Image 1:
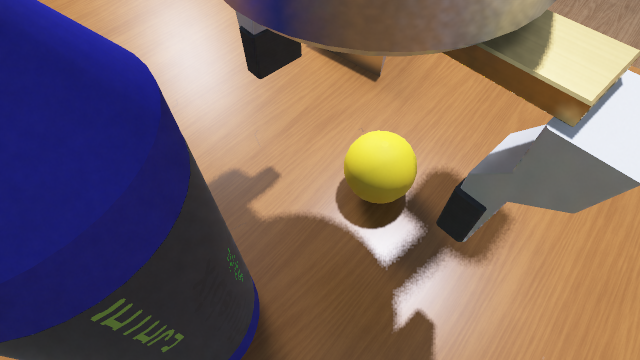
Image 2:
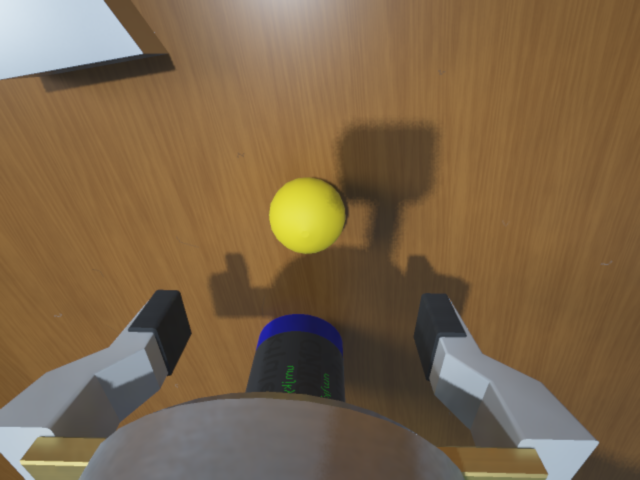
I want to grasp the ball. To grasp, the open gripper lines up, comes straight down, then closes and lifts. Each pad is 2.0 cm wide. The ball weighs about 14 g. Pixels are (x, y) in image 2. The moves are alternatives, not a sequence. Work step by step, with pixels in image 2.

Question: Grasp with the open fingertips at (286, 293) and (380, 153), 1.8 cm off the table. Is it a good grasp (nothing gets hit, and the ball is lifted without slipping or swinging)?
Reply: Way in: clear.
The fingers overlap it by 1.8 cm from their tips.
Width at the pads: 3.5 cm
Once gripped, the pads press on it about 5° from head-on.
Weight: about 14 g
Center of mass: (307, 215), 1.0 cm horizontally from the middle of where it's gripped
The pads can hold that.
Answer: Yes.

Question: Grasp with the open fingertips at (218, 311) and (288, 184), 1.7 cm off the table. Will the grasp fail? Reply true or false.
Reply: Way in: a finger hits the ball at (307, 207).
Answer: true

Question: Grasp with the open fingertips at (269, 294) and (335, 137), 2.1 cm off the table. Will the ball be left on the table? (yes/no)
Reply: Way in: clear.
The fingers overlap it by 1.5 cm from their tips.
Width at the pads: 3.5 cm
Once gripped, the pads press on it about 10° from head-on.
Weight: about 14 g
Center of mass: (307, 215), 0.2 cm horizontally from the middle of where it's gripped
The pads can hold that.
Answer: no
